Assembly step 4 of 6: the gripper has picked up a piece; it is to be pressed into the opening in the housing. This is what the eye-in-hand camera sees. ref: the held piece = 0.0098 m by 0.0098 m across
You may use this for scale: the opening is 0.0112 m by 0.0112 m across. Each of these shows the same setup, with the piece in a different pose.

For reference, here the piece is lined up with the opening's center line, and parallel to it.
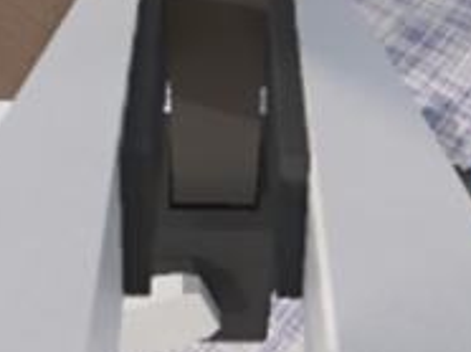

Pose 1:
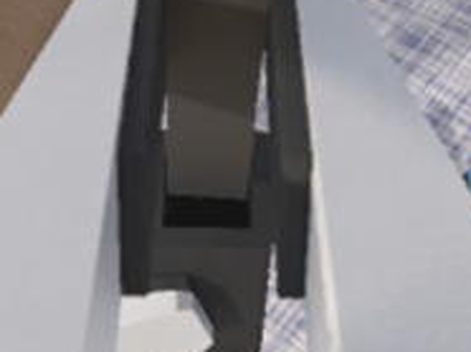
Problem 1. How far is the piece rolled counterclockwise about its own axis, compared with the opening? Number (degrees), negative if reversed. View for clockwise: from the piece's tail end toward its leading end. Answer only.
-2

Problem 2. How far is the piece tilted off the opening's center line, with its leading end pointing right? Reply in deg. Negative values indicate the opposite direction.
-1

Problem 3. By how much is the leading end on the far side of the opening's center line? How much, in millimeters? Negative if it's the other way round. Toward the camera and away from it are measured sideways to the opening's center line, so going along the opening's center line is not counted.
1.9

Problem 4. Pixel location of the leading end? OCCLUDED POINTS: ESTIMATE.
(208, 161)

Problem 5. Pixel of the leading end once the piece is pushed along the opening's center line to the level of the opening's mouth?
(208, 172)

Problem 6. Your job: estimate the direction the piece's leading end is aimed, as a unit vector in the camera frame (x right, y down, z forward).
[-0.03, 0.63, 0.77]

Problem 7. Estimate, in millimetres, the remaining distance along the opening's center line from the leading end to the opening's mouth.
3.1 mm

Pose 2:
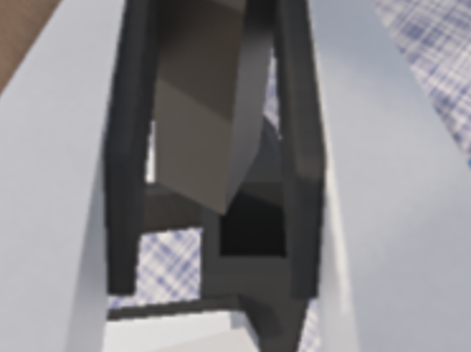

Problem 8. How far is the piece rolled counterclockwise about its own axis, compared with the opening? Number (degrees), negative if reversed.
-26

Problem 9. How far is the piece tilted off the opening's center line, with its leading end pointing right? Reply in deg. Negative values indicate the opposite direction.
-1

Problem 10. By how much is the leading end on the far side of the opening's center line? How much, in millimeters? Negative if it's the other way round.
-3.6

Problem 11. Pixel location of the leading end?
(206, 166)

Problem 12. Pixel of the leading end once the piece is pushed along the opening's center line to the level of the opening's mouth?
(204, 238)

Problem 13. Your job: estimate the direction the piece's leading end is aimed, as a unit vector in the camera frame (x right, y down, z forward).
[-0.04, 0.65, 0.75]

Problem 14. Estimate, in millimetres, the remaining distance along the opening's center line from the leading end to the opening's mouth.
22.6 mm

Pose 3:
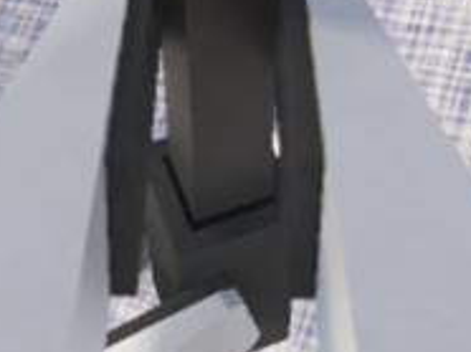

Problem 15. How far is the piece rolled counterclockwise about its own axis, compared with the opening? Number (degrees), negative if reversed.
0

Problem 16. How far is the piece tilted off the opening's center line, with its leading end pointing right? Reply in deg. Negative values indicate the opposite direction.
0

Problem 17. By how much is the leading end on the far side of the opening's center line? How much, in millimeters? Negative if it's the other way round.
0.2

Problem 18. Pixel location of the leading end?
(218, 175)

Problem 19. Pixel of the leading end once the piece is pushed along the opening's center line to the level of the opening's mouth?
(218, 178)

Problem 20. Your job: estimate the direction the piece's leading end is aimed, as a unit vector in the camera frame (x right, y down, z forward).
[0.00, 0.69, 0.73]

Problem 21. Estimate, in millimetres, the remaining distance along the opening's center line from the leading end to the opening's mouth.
0.6 mm

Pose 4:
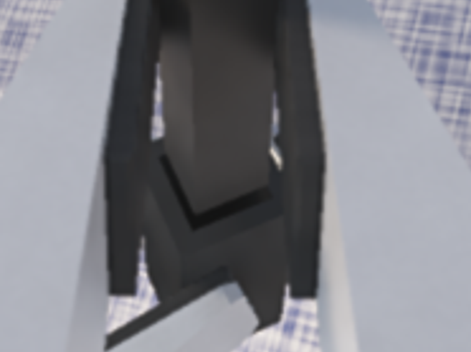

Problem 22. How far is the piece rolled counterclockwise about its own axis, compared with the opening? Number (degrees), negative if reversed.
0

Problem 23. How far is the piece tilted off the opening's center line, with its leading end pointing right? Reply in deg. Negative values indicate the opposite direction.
0

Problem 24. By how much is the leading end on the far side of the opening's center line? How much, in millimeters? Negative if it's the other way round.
-0.2

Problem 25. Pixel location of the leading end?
(215, 167)

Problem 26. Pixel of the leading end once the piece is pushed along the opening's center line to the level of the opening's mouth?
(215, 178)

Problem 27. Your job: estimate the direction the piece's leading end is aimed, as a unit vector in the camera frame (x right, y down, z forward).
[-0.01, 0.66, 0.75]

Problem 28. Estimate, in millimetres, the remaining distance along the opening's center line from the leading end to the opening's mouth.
2.9 mm

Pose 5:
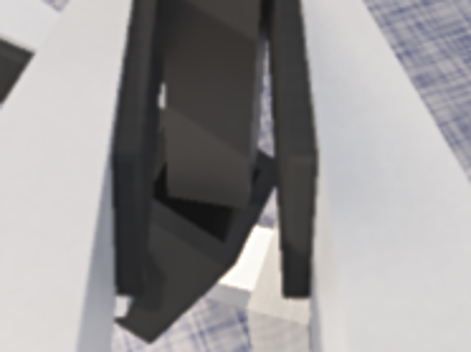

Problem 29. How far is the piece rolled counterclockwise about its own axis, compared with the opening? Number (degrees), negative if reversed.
16

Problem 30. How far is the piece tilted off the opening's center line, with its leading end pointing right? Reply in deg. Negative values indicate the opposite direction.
17

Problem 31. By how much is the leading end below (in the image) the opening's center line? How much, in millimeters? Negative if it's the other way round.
-1.3

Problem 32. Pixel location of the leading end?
(214, 168)

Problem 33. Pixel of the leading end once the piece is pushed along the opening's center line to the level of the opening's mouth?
(210, 173)

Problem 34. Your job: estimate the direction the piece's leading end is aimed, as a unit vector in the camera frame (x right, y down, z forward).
[-0.01, 0.66, 0.75]

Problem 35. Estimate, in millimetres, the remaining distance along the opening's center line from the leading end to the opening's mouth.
1.8 mm

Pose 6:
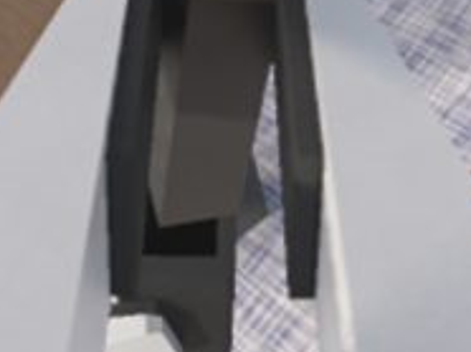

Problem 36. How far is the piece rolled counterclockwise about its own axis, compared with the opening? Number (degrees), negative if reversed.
15

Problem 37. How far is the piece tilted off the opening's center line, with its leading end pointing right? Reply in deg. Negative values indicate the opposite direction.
-6

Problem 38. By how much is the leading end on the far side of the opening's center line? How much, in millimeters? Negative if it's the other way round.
-3.8

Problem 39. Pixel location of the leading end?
(189, 186)

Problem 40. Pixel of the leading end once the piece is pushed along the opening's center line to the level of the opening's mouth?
(190, 243)

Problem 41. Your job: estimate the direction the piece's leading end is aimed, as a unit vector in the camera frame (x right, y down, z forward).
[-0.11, 0.73, 0.68]

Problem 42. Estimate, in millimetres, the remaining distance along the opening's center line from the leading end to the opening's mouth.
16.1 mm

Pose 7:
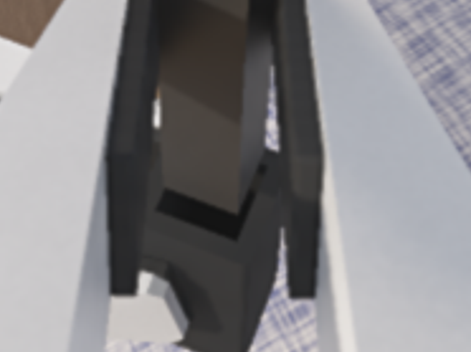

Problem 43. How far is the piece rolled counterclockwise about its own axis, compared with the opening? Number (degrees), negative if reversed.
0

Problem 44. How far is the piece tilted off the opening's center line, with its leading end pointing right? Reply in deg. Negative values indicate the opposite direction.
0

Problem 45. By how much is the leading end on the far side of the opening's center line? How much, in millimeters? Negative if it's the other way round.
0.4

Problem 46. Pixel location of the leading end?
(215, 168)

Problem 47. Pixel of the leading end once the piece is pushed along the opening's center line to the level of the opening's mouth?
(214, 185)

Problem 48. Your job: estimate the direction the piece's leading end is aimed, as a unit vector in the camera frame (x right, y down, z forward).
[-0.01, 0.66, 0.75]

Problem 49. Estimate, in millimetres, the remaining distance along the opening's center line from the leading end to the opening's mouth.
4.6 mm
